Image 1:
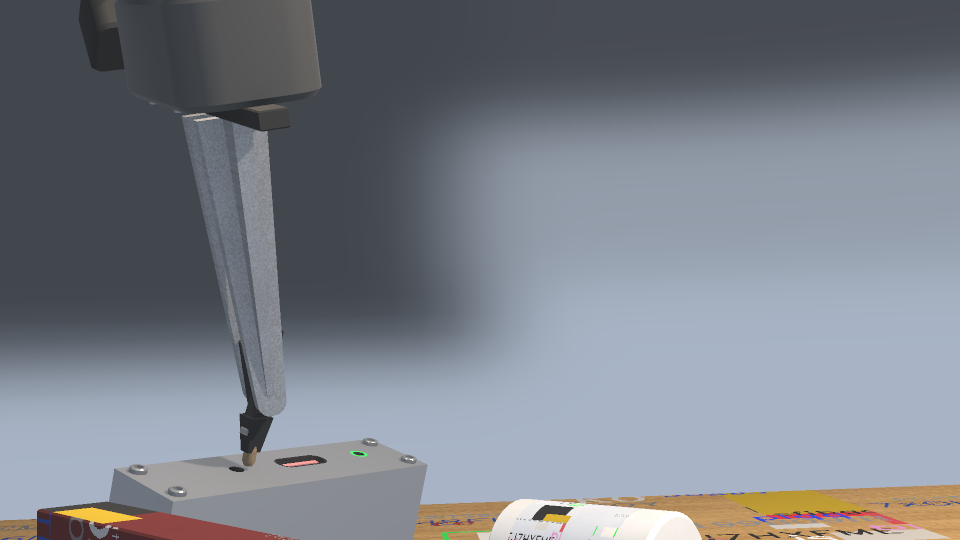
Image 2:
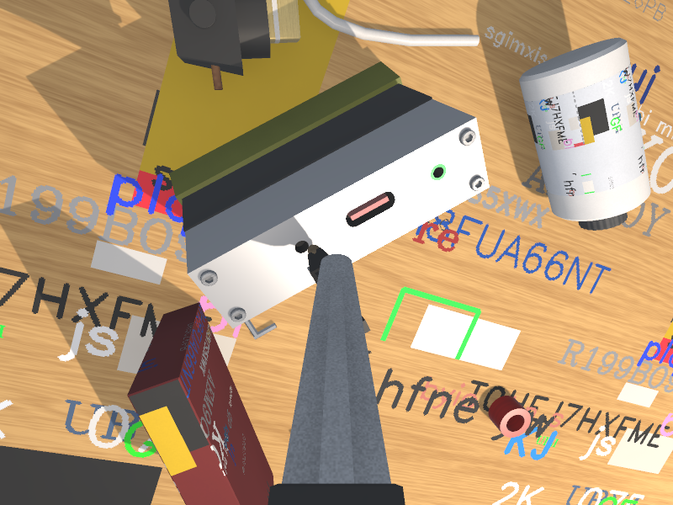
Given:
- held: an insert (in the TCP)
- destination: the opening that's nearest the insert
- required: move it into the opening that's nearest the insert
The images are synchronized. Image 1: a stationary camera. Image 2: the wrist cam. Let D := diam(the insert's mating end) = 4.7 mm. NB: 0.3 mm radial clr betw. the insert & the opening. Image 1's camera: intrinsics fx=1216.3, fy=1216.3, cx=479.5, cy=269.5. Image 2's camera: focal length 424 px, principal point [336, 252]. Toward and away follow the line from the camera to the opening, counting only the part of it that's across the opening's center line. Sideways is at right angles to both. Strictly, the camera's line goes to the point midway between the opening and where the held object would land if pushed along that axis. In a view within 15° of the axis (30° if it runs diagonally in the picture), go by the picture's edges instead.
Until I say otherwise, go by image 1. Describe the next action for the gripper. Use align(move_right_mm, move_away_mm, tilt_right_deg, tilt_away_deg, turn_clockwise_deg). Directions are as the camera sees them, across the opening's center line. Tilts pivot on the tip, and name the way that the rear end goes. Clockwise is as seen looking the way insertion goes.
align(-3.6, -1.1, 0, 0, 0)
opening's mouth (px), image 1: [236, 469]
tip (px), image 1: [247, 465]
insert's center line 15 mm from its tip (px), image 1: [255, 424]
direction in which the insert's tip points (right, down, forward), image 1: [-0.19, 0.97, 0.12]
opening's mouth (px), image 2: [301, 246]
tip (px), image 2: [312, 247]
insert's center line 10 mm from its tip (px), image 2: [319, 261]
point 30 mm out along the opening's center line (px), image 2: [324, 291]
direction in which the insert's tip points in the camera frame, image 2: [-0.31, -0.50, 0.81]
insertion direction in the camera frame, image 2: [-0.31, -0.50, 0.81]
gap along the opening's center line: 1.7 mm
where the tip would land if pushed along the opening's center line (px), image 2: [311, 245]
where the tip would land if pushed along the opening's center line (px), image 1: [247, 469]
